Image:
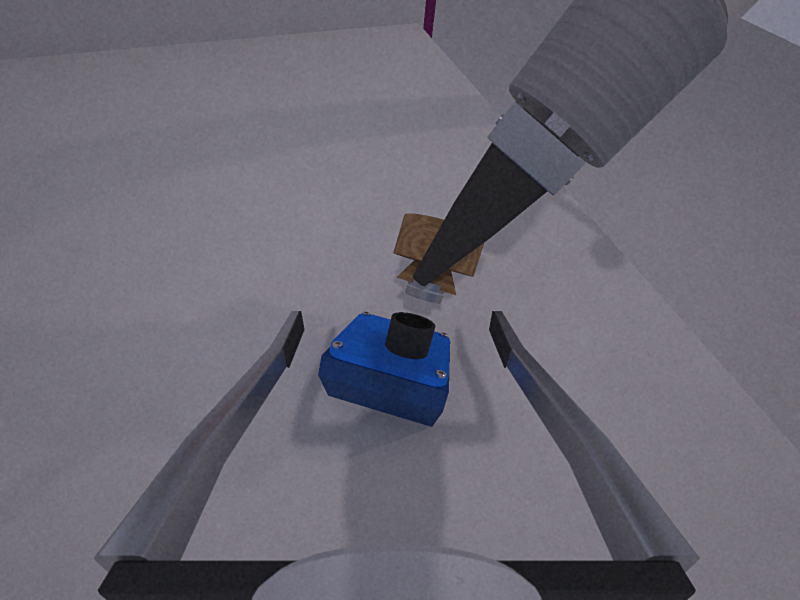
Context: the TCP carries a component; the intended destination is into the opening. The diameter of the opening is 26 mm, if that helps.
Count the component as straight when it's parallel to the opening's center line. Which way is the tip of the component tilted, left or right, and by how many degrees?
Left, 3 degrees

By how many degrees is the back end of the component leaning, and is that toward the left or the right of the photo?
3°, toward the right.

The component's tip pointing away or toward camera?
toward

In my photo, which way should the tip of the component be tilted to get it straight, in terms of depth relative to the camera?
Away from the camera

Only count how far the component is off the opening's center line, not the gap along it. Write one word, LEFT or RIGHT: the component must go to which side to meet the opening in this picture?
LEFT

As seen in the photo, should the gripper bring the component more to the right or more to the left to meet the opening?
It should bring it more to the left.

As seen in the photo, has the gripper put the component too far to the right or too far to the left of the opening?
It has put it too far to the right.
